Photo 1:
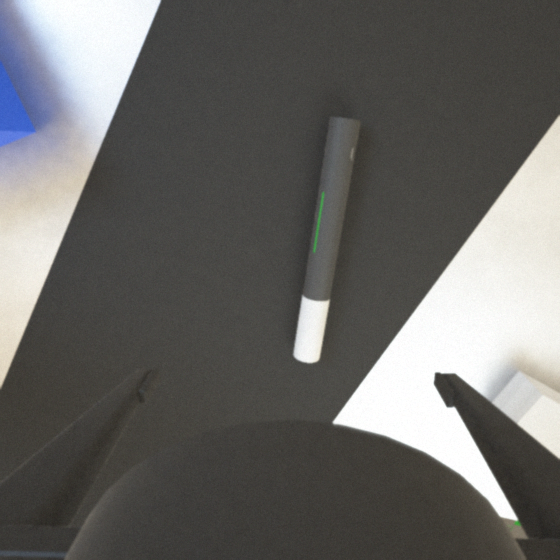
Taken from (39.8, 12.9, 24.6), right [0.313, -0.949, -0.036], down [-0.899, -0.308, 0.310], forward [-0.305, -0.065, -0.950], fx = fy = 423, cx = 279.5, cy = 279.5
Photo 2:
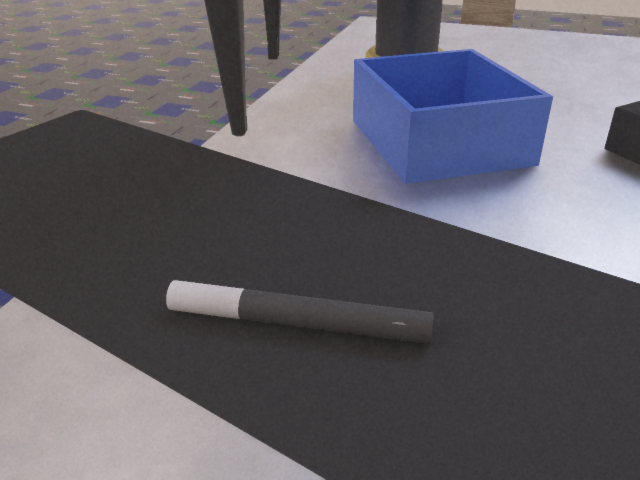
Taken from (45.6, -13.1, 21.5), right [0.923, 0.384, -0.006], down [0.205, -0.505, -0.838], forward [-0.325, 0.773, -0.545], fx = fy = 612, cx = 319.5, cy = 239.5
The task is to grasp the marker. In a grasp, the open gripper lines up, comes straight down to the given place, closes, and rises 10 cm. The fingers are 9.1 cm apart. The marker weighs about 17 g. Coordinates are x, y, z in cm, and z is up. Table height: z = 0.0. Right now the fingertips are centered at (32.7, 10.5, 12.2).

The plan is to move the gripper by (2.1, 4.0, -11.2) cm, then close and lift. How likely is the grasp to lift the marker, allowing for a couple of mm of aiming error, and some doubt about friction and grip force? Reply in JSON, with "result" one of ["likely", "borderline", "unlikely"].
{"result": "unlikely"}
